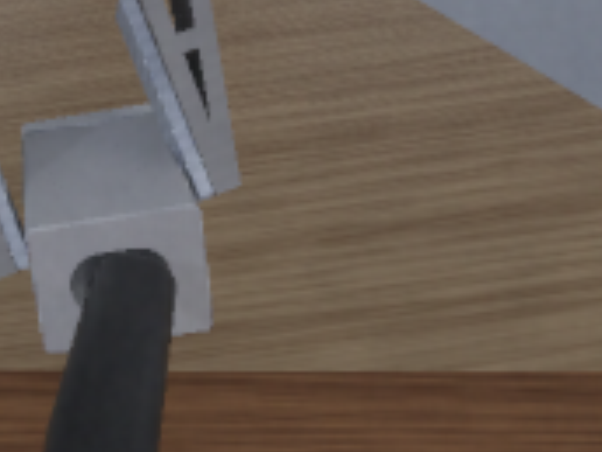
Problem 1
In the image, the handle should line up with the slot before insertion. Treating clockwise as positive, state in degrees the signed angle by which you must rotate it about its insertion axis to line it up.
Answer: -19°
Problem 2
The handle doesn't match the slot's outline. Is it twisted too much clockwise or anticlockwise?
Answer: clockwise
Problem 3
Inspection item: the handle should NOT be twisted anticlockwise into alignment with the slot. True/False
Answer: False
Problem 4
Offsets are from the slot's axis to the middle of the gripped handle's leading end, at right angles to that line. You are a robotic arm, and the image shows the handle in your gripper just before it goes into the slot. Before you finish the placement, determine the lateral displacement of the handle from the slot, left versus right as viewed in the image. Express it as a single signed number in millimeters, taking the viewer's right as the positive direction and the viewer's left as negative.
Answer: +2.1 mm
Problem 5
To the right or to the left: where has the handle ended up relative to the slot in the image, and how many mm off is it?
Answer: To the right, 2.1 mm
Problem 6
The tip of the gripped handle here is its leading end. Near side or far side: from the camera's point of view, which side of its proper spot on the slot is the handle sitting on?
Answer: Near side
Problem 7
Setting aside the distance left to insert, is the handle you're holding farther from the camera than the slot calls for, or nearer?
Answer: Nearer
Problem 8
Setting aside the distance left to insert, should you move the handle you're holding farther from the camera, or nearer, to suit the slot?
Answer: Farther
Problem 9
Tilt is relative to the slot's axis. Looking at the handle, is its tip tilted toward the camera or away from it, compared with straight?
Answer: away
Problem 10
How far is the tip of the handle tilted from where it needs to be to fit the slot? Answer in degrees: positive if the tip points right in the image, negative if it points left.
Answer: +10°
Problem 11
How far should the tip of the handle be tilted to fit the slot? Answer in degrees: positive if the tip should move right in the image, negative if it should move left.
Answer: -10°
